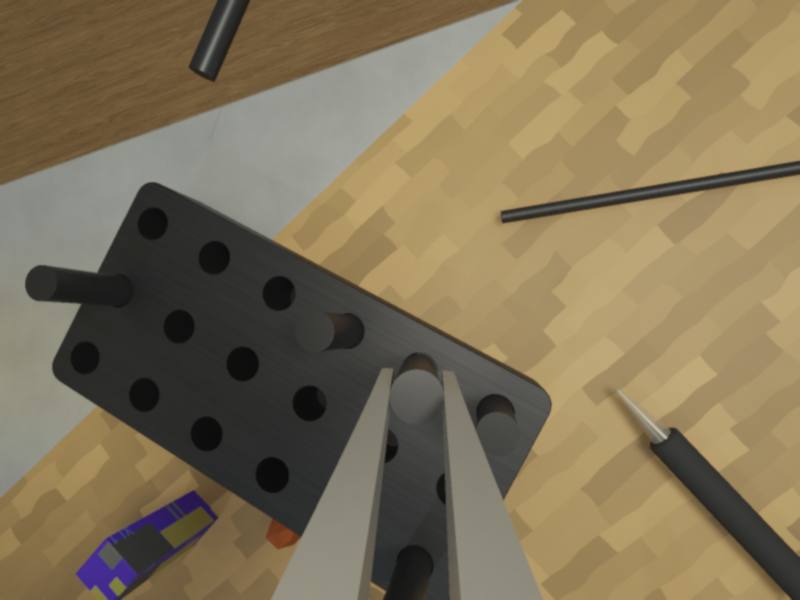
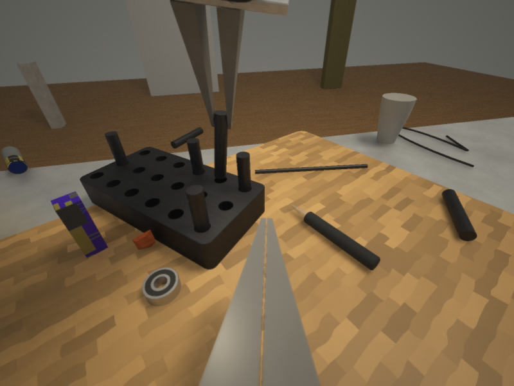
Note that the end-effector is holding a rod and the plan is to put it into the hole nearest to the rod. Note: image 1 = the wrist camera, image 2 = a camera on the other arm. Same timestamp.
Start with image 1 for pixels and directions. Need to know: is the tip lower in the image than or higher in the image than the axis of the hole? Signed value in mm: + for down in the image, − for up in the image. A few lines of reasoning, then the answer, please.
Tip at (417, 371), hole at (419, 370)
Gap along the axis ≈ 5.4 mm
Pushed straight in, it lands at (419, 370)
Its miss has a component of 0.2 px up in the image
Scale that way ≈ 2.58 px/mm
Offset = 0.2 / 2.58 = 0.1 mm
Answer: -0.1

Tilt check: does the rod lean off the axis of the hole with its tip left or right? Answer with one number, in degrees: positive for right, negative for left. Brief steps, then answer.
Tip at (417, 371)
50 mm back along its center line: (417, 387)
If it were straight, that would be at (394, 386)
The difference has a component of 22.1 px right
At about 3.48 px/mm, that's 22.1 / 3.48 = 6.4 mm
Its rear end leans asin(6.4 / 50) = 7° that way, so its tip points left
Answer: -7
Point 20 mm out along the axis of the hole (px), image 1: (412, 375)
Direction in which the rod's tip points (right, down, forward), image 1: [0.04, 0.05, 1.00]
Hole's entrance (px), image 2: (220, 179)
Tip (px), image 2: (220, 175)
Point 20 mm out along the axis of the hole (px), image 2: (218, 164)
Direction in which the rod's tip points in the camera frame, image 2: [-0.11, 0.81, 0.58]
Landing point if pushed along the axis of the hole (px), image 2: (220, 179)
